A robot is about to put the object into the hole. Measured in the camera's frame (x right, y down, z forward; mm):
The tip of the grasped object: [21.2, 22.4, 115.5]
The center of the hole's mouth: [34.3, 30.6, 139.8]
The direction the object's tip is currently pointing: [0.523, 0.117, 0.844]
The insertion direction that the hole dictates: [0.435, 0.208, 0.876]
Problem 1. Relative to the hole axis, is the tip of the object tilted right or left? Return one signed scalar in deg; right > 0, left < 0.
+6

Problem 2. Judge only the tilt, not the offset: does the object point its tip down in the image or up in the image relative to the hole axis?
Up

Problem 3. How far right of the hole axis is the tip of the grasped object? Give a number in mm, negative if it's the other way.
-0.7

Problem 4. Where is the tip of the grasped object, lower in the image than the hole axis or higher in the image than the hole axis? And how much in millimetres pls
2.4 mm higher
